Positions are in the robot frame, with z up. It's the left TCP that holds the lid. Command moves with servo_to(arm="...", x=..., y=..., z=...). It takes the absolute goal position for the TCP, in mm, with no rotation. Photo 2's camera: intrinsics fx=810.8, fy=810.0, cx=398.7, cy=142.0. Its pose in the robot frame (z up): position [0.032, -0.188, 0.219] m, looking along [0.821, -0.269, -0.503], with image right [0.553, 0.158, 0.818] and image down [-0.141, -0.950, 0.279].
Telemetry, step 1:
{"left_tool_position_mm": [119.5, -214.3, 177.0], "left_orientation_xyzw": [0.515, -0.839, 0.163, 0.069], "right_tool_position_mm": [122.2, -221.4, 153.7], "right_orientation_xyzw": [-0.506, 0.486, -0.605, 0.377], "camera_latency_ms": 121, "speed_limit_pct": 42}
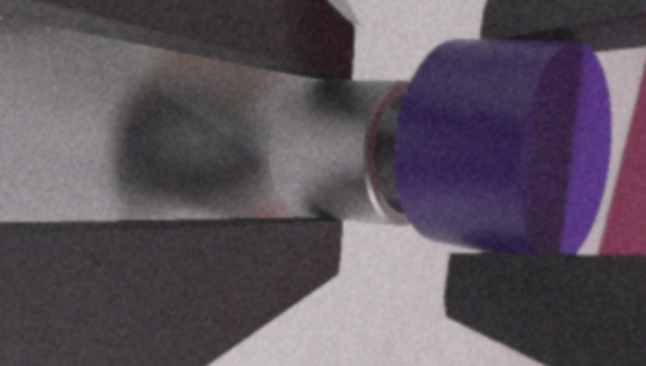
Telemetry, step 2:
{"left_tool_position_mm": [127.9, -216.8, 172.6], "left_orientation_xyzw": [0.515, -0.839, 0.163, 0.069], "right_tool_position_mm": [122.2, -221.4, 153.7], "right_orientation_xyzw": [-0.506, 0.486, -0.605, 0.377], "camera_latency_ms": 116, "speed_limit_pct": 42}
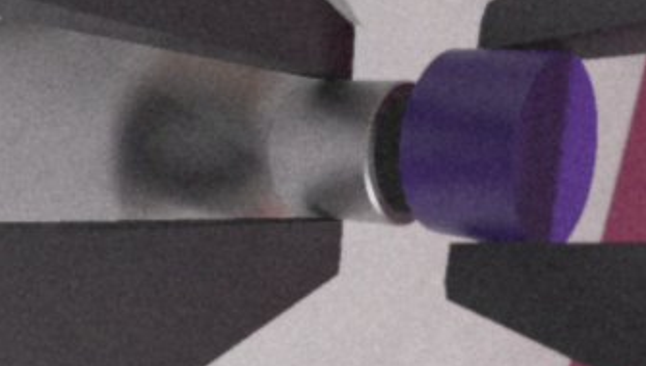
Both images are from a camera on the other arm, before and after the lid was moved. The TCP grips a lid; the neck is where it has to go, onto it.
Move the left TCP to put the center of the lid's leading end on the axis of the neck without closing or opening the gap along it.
servo_to(arm="left", x=124.7, y=-218.1, z=172.9)
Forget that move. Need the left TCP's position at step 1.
[119.5, -214.3, 177.0]
